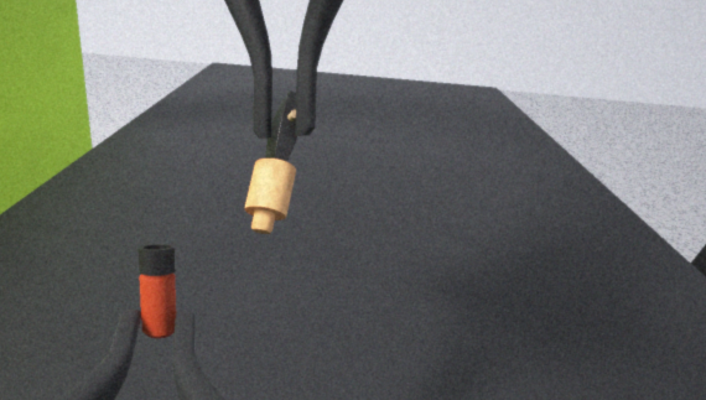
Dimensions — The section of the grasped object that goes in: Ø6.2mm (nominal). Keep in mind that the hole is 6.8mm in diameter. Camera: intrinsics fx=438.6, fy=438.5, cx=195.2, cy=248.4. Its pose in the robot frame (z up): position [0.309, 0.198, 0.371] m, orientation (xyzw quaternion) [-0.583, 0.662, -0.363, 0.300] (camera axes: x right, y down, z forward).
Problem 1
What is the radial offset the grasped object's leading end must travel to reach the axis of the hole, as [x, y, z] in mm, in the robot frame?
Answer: [-9.1, 31.3, 4.2]
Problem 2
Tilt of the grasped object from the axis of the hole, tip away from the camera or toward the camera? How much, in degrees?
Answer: 21.9° toward
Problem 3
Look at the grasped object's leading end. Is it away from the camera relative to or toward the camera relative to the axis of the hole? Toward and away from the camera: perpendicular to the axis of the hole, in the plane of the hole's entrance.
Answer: away
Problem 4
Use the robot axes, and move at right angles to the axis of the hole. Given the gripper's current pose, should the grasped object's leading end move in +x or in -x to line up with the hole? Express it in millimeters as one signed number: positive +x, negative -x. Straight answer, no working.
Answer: -9.1
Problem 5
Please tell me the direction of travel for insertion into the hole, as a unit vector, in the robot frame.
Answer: [-0.39, 0.01, -0.92]
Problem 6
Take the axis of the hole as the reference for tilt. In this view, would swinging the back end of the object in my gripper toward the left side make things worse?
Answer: No
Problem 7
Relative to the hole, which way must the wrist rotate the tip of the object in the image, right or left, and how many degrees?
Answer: Right, 14.2 degrees
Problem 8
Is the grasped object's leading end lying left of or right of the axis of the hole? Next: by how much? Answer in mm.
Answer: 29.1 mm right
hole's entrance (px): [156, 247]
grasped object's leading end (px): [261, 231]
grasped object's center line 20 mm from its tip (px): [275, 168]
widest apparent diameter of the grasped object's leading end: 18 px
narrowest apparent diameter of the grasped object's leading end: 4 px
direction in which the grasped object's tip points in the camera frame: [-0.24, 0.96, -0.17]
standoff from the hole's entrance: 1.3 mm
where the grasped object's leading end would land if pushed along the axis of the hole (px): [261, 235]
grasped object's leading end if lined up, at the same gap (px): [156, 242]
